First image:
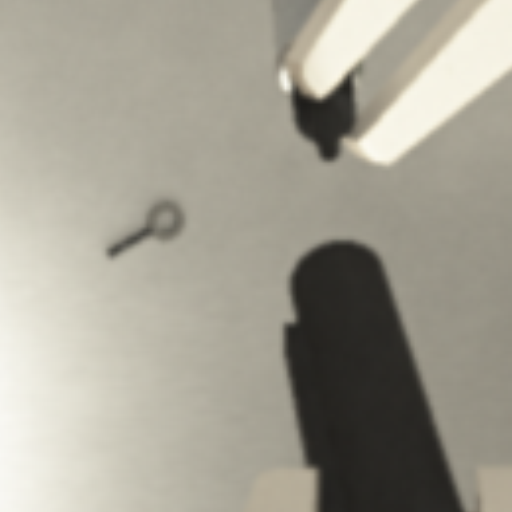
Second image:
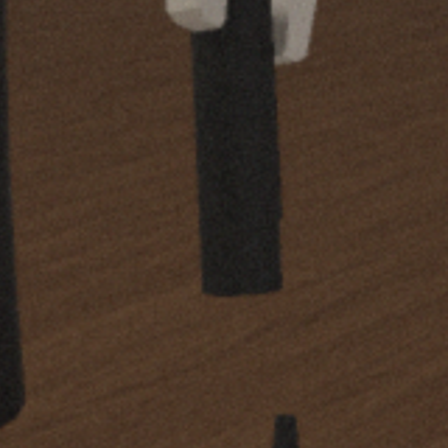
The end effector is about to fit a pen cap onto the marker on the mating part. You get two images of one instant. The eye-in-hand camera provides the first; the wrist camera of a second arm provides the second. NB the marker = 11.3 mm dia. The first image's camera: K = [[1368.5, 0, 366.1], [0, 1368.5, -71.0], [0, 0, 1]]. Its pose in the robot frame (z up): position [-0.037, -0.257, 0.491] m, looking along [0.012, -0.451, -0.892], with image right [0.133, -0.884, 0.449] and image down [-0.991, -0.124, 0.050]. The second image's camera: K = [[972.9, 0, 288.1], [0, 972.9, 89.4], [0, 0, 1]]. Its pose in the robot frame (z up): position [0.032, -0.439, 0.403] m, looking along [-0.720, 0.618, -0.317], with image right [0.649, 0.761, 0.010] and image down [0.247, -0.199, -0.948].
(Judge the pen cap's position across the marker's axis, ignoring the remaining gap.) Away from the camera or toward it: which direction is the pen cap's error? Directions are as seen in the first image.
Away from the camera.

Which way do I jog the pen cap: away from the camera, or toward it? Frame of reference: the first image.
toward

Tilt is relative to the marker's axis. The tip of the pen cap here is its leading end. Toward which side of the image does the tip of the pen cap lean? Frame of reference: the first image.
Left

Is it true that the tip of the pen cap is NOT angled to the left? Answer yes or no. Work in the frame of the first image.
no
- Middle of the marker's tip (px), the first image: (329, 152)
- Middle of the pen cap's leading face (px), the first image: (337, 280)
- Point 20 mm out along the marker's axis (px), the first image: (338, 225)
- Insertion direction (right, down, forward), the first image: [-0.09, -0.37, 0.93]
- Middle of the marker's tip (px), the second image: (285, 415)
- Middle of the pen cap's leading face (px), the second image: (242, 291)
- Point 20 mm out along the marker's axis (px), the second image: (285, 290)
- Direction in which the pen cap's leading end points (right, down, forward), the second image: [0.05, 1.00, -0.08]
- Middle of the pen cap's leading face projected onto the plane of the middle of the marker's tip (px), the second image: (241, 410)
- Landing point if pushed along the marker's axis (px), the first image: (328, 204)

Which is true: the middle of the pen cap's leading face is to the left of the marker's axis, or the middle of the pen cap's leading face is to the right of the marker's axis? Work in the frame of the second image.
Left

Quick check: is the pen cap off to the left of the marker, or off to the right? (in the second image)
It's off to the left.
